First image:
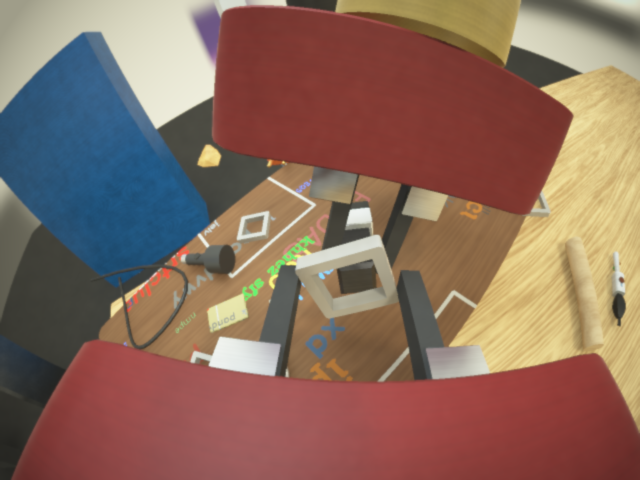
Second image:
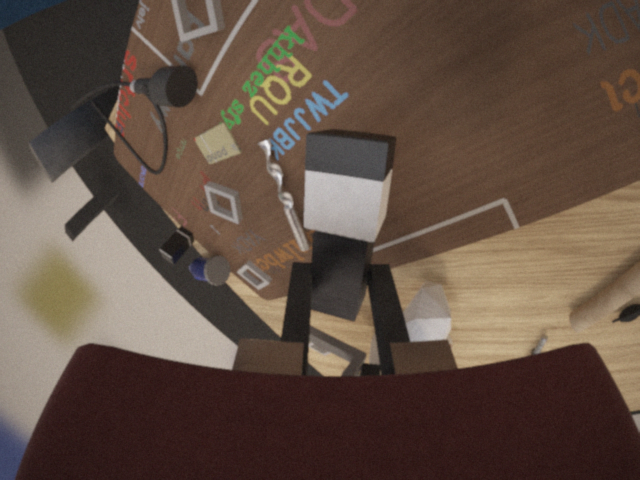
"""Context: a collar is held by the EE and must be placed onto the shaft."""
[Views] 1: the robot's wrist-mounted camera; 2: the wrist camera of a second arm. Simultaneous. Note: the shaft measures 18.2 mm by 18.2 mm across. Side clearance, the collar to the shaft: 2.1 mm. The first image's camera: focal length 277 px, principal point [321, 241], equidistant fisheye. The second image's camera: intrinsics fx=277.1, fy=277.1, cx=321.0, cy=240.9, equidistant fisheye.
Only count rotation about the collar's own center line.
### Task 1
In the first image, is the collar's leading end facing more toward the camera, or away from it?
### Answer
away
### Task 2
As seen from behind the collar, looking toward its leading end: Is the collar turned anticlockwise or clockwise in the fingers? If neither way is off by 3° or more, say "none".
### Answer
anticlockwise
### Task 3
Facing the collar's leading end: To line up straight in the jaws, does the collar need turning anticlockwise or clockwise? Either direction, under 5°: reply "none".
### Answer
anticlockwise
